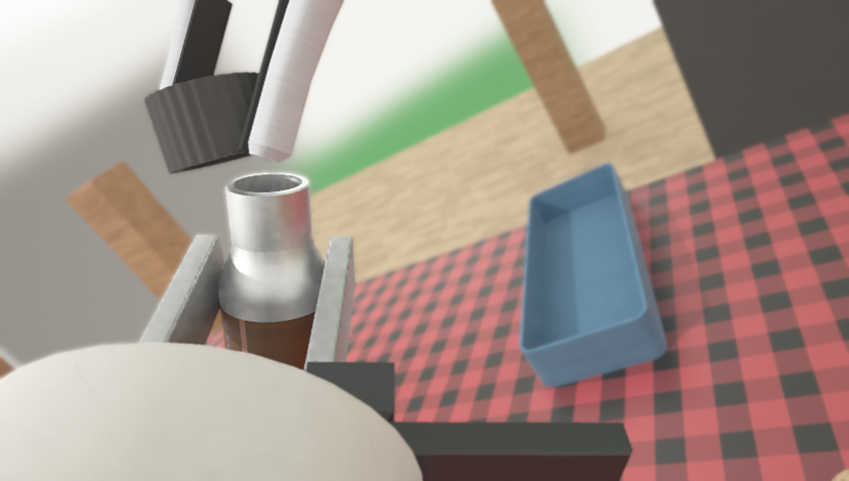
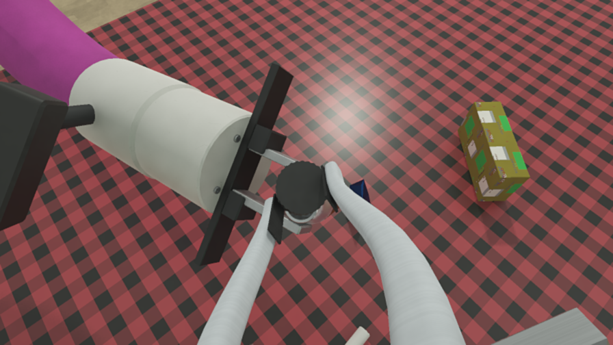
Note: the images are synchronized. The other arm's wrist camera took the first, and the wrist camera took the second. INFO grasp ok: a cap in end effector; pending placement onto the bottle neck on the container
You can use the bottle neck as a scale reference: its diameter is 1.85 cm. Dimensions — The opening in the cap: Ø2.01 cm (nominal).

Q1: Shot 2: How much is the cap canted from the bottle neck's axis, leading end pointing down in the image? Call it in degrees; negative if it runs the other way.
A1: 10

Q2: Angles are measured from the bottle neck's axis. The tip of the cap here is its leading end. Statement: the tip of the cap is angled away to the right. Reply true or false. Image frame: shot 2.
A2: false

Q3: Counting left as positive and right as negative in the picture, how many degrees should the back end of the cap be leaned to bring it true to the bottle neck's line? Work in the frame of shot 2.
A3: 17°

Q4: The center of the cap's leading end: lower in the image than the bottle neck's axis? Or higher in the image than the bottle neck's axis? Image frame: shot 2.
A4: higher

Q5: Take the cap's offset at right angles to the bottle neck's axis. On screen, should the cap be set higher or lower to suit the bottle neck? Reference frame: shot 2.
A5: lower
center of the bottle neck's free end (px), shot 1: (268, 182)
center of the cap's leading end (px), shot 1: (228, 159)
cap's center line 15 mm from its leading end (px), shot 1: (206, 90)
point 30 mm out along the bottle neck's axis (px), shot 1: (256, 42)
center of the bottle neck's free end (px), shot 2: (300, 205)
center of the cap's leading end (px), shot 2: (300, 191)
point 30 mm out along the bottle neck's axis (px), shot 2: (284, 212)
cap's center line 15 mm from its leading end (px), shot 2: (302, 187)
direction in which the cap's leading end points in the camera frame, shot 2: [-0.08, 0.17, 0.98]
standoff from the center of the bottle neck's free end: 6 mm
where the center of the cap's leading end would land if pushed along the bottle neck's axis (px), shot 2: (303, 190)
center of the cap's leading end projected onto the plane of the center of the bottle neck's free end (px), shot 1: (231, 184)
